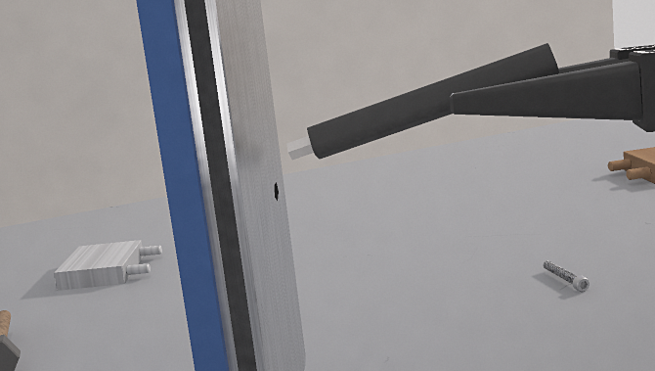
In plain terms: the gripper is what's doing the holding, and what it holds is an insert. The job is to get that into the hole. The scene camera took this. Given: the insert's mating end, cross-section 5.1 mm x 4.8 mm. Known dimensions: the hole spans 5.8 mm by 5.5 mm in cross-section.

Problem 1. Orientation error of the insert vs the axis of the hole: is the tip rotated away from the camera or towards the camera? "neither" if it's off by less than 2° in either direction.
neither

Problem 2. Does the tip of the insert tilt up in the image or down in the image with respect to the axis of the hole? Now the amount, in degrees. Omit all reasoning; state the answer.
down, 14°

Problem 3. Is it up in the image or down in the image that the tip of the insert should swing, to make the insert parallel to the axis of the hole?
up

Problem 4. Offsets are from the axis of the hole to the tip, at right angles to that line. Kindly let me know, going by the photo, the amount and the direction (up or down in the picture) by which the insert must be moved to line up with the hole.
Down, 11 mm

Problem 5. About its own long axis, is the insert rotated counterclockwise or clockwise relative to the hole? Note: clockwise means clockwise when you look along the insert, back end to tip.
clockwise

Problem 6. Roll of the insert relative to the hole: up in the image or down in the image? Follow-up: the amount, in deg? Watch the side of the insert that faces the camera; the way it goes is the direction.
up, 28°

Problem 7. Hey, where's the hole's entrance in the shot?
(276, 191)

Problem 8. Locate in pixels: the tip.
(289, 151)

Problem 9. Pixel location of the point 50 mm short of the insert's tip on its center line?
(455, 94)

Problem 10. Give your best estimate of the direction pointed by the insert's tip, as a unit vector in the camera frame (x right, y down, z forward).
[-0.93, 0.32, 0.19]

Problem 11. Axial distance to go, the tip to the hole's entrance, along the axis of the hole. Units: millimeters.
5 mm

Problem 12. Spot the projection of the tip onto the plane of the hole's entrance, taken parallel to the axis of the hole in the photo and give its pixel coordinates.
(273, 153)

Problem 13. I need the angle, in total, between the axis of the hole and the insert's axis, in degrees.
14°
